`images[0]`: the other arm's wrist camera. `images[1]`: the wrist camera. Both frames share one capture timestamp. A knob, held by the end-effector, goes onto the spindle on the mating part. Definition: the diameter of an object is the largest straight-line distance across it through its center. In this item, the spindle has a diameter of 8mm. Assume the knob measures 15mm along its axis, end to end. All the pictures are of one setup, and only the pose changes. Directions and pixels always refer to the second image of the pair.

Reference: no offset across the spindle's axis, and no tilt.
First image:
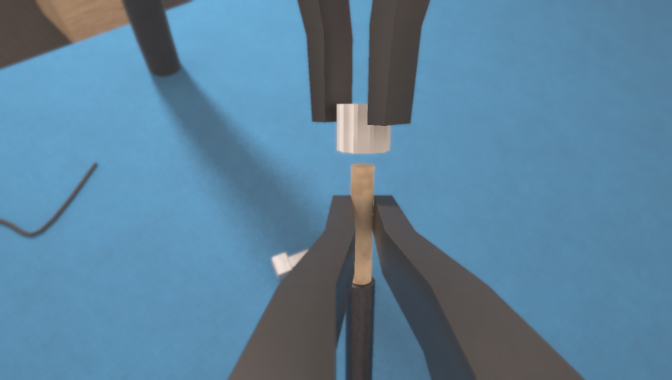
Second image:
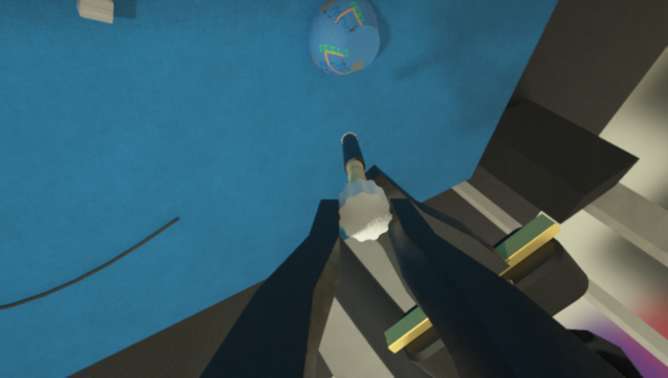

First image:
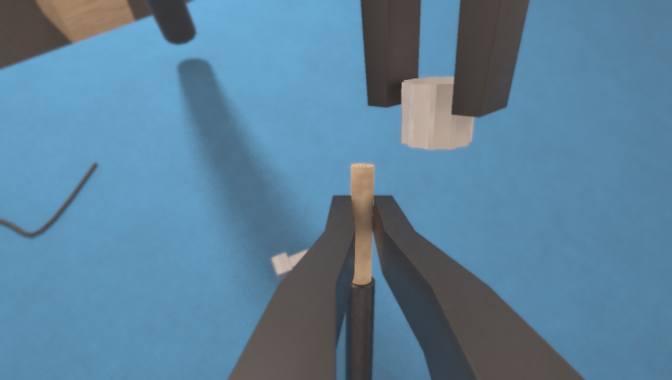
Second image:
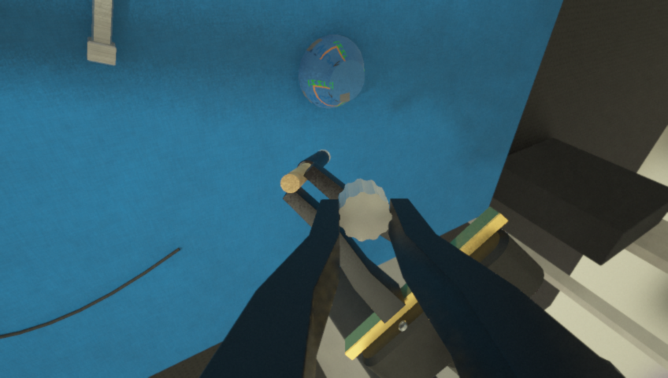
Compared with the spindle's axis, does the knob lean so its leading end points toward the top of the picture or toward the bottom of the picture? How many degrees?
up, 8°

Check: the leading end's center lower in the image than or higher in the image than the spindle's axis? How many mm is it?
lower, 4 mm
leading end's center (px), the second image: (361, 201)
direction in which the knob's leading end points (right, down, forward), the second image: [0.01, -0.32, 0.95]

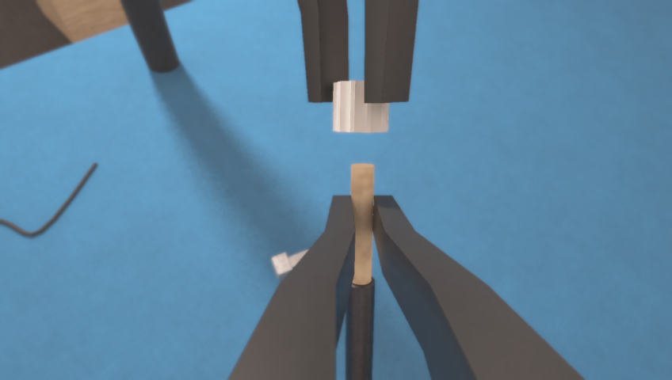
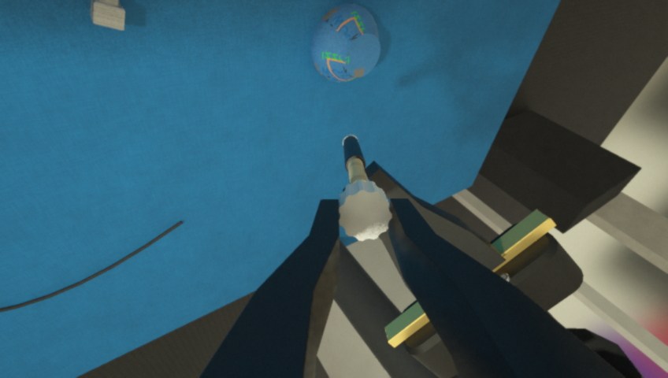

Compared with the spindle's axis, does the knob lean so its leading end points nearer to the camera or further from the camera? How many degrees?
further, 2°

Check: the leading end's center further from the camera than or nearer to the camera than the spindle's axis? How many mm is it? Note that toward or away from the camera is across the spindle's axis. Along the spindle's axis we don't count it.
further, 2 mm
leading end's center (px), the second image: (362, 202)
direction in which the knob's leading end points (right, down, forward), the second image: [0.03, -0.26, 0.97]
